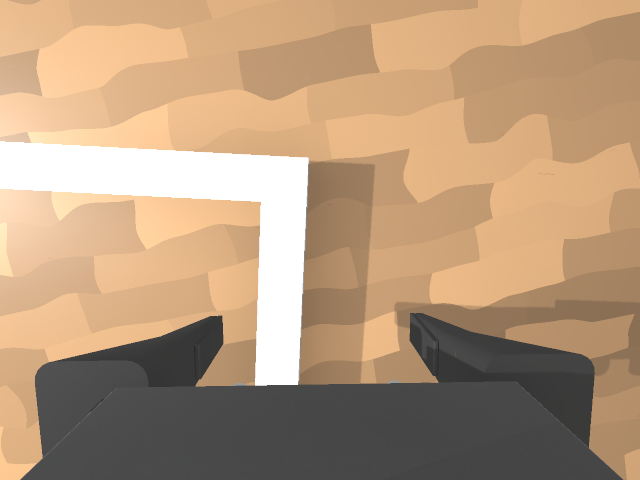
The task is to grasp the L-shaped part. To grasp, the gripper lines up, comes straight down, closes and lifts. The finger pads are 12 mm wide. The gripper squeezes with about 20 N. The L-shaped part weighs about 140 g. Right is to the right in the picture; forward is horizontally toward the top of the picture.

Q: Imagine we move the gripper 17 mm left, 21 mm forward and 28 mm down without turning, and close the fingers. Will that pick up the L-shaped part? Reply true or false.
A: false

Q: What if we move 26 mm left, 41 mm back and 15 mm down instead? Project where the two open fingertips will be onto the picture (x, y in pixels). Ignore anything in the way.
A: (175, 405) and (341, 402)

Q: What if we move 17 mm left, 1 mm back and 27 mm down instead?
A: (202, 310) and (360, 308)
